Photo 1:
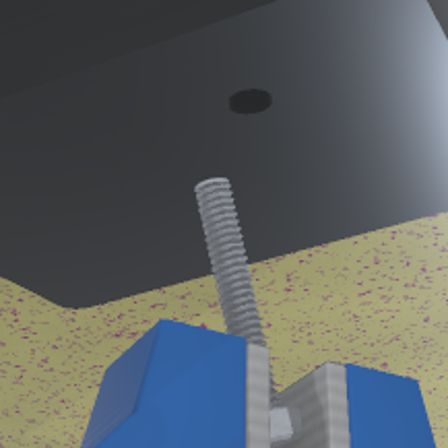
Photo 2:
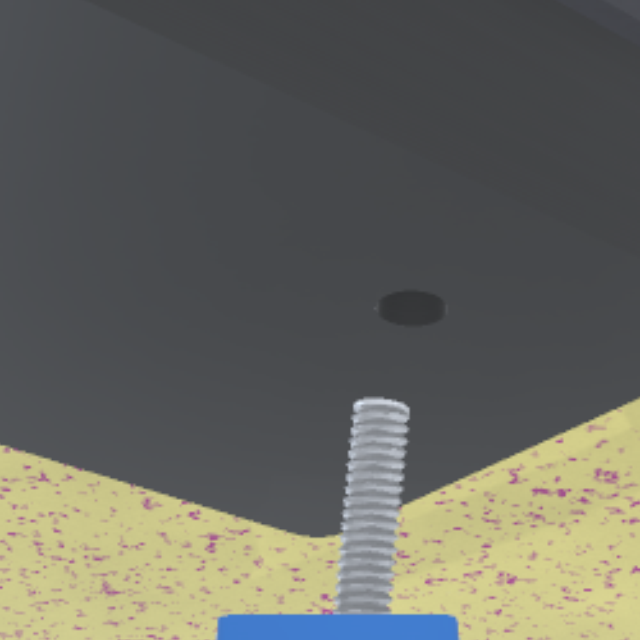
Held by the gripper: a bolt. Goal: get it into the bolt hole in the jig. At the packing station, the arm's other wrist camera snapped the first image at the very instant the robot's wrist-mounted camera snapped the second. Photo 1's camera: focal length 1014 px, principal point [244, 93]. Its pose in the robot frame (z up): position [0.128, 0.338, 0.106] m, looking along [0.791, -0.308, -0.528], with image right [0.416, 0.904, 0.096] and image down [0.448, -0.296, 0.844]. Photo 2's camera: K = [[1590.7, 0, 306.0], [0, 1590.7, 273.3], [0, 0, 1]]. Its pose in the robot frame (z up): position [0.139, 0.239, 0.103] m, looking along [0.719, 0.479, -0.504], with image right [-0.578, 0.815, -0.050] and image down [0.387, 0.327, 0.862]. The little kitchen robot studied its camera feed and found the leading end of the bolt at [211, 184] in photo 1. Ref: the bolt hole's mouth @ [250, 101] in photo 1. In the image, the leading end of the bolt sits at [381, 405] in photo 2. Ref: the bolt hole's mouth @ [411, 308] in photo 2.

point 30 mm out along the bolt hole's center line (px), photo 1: [280, 360]
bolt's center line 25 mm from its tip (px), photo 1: [264, 419]
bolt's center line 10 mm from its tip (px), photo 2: [367, 551]
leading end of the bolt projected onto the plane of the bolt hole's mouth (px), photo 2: [385, 275]
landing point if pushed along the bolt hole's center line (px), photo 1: [204, 103]
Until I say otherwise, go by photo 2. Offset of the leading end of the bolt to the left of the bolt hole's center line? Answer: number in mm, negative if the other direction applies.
2
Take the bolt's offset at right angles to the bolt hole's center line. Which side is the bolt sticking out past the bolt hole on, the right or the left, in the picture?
left
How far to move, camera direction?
5 mm away from the camera.
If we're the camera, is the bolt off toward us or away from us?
toward us
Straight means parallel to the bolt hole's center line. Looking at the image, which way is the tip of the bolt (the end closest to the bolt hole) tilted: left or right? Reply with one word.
right
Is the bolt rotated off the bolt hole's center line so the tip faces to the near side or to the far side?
near side
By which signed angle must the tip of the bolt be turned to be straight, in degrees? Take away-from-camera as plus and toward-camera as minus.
+10°
